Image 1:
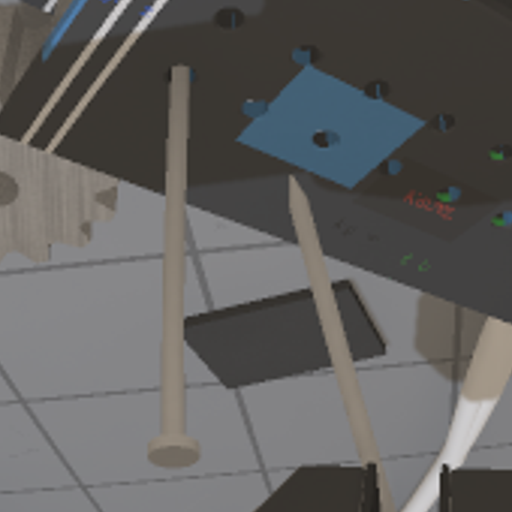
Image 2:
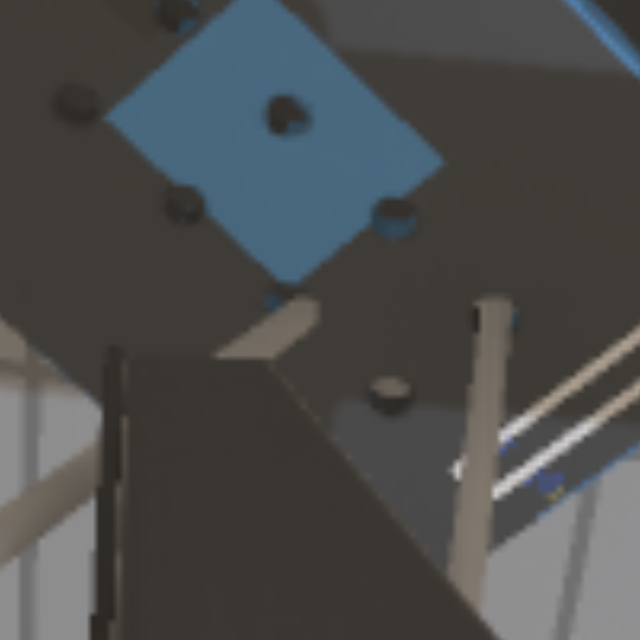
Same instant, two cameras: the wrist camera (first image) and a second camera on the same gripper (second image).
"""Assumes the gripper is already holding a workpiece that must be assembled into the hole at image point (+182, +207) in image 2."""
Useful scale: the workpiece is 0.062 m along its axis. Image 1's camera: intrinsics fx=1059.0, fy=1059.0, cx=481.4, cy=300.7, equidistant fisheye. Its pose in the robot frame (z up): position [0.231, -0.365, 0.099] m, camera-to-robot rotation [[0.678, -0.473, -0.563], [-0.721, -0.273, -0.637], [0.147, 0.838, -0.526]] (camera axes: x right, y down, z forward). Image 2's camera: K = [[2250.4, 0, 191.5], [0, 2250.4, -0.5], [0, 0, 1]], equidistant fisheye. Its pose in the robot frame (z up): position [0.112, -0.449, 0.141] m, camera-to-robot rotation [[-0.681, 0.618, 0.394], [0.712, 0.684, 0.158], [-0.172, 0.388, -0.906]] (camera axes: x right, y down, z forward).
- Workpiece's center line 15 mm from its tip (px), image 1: [330, 320]
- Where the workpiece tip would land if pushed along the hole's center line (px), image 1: [287, 102]
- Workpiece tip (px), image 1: [291, 175]
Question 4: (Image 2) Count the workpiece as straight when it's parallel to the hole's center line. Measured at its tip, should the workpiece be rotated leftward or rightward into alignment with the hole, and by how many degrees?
Leftward, 13°
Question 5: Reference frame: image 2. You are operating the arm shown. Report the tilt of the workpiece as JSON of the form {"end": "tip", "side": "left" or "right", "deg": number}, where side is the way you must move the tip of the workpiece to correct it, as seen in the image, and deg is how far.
{"end": "tip", "side": "left", "deg": 13}
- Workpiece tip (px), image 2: [315, 303]
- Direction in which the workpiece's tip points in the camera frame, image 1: [-0.29, -0.93, 0.22]
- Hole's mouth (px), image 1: [377, 91]
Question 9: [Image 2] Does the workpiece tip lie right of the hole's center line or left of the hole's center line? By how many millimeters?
9.0 mm right
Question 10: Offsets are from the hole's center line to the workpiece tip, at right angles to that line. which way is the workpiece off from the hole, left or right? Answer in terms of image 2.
right
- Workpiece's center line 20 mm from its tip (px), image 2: [204, 386]
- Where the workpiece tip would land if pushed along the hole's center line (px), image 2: [335, 221]
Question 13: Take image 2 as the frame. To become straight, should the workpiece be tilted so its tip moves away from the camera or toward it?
It should be tilted so its tip moves toward the camera.
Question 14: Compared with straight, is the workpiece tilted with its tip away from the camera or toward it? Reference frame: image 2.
It's tilted with its tip away from the camera.
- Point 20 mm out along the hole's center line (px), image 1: [396, 250]
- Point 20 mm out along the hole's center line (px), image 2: [116, 385]
